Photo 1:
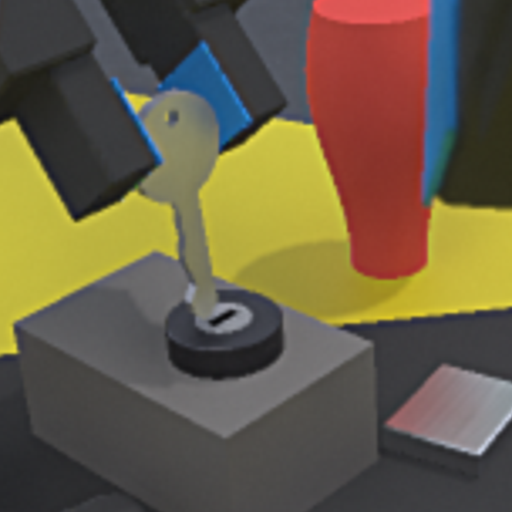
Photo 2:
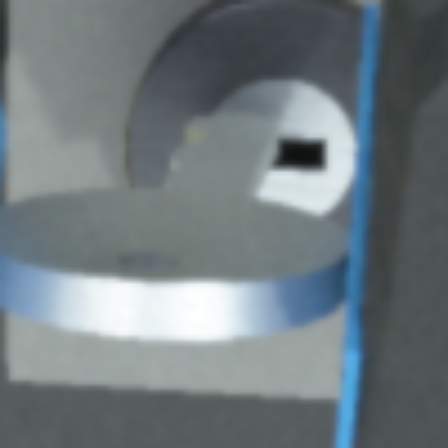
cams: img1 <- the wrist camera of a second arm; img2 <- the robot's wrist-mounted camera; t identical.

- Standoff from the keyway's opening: 1.3 mm
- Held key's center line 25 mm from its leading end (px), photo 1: (187, 226)
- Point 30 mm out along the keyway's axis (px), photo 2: (262, 249)
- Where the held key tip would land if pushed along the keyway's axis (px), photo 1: (204, 321)
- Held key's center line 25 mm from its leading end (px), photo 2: (202, 189)
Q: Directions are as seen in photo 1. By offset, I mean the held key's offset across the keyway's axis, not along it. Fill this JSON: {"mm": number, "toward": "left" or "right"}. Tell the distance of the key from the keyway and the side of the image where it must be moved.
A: {"mm": 4.6, "toward": "right"}
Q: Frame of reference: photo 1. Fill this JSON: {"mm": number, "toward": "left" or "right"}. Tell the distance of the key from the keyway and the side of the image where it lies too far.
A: {"mm": 4.6, "toward": "left"}
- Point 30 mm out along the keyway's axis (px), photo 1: (212, 208)
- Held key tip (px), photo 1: (204, 316)
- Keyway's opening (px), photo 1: (223, 317)
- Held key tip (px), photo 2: (238, 127)
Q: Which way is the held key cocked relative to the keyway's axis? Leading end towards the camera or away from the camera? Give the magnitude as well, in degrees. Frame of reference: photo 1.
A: 0 degrees
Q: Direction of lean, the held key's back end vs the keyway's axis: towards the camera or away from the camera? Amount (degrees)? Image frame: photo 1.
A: 0 degrees
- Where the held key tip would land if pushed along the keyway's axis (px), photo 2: (239, 124)
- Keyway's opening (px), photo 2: (279, 153)
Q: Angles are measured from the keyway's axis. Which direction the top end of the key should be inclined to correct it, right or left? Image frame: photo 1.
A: It should be inclined to the right.
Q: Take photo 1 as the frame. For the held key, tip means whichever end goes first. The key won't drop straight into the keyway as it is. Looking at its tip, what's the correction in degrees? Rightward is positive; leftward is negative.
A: -4°
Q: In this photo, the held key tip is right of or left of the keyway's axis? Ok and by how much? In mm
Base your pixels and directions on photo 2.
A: 3.8 mm left
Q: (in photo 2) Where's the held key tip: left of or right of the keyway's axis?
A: Left
